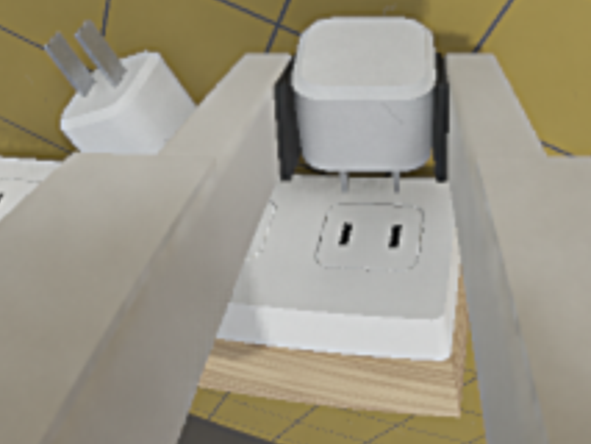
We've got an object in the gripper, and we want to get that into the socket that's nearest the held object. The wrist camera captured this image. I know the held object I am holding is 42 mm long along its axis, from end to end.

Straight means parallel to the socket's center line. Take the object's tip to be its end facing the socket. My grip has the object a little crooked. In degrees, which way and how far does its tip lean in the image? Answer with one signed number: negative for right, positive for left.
6°
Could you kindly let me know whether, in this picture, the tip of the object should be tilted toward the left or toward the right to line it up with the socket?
The tip should be tilted toward the right.
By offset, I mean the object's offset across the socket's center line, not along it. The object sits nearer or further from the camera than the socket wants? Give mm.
Further, 8.7 mm.
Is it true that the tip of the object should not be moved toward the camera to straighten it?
No
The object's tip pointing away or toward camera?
away
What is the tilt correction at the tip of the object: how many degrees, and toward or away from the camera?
3° toward the camera
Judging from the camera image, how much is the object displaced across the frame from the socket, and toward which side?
3.2 mm toward the right
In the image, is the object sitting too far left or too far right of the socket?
Right
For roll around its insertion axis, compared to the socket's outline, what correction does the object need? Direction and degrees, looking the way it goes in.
Clockwise 8°
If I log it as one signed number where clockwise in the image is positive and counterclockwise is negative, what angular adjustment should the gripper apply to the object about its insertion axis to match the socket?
8°
